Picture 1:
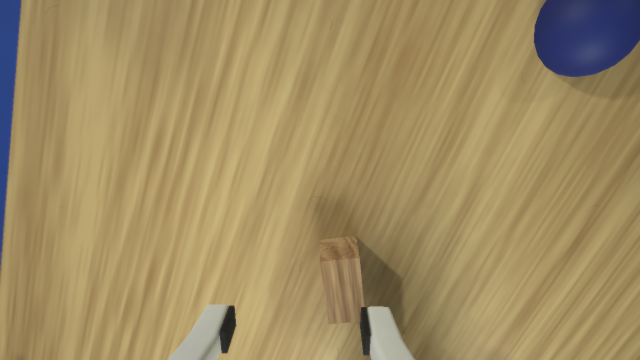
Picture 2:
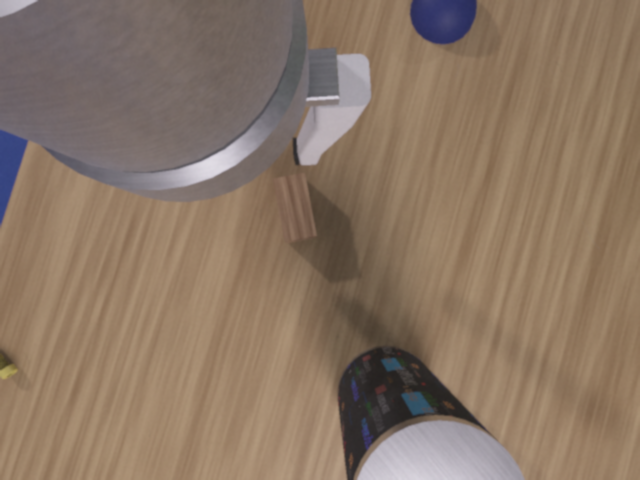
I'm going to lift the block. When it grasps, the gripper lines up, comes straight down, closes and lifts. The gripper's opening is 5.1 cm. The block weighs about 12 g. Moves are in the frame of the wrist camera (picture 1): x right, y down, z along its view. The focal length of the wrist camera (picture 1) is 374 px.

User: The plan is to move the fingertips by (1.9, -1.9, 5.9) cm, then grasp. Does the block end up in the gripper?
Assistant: Yes.
